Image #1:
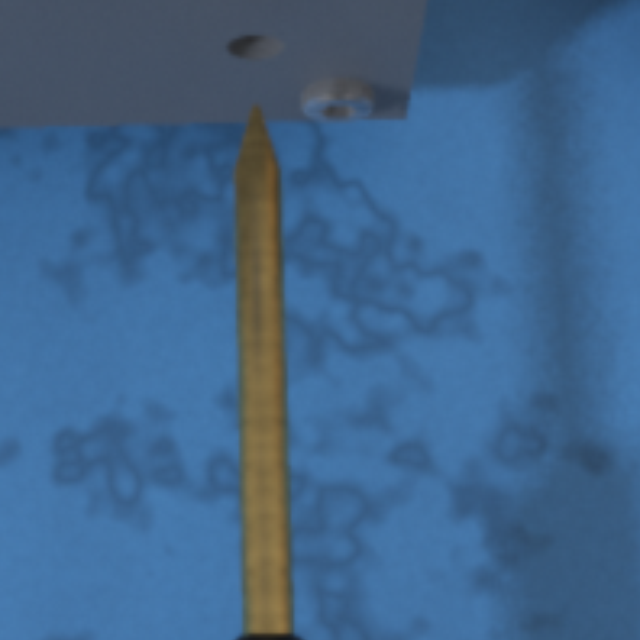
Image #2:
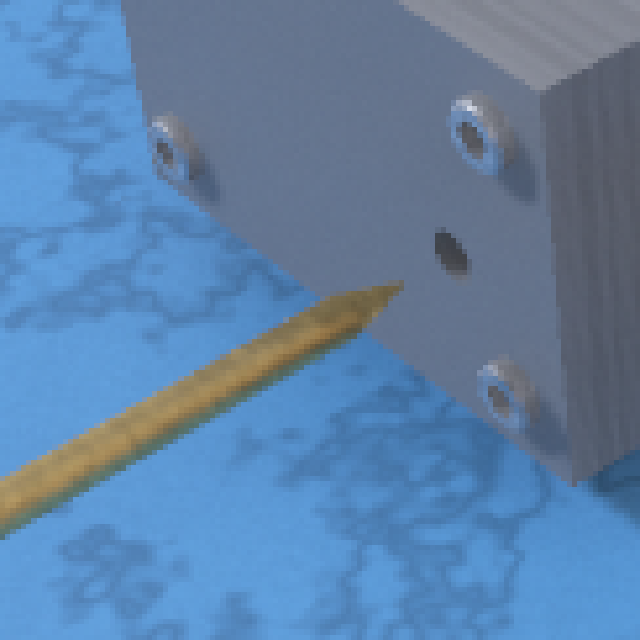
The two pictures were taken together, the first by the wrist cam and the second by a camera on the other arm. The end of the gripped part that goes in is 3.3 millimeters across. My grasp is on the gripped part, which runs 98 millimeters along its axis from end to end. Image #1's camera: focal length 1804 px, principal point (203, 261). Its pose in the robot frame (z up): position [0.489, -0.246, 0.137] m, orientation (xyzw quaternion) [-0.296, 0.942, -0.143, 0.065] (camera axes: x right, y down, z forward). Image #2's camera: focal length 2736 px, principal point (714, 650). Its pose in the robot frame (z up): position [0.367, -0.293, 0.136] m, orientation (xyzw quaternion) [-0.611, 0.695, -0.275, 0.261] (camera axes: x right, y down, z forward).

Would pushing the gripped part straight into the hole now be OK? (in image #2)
Yes. It's lined up and straight, so slide it straight in.
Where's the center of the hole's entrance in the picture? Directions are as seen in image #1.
(255, 47)
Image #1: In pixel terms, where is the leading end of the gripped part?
(255, 105)
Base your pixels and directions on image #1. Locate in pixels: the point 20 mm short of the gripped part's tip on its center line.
(262, 385)
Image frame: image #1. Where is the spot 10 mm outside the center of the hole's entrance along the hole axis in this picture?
(258, 180)
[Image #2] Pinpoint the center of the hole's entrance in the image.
(452, 257)
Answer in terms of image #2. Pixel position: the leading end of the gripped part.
(401, 284)
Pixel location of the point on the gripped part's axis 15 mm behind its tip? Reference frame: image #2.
(222, 385)
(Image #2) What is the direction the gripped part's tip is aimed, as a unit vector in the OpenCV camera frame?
[0.73, -0.50, 0.46]
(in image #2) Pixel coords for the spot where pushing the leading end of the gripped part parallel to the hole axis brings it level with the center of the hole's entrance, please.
(451, 256)
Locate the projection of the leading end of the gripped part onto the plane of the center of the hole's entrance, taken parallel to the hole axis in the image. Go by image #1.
(254, 47)
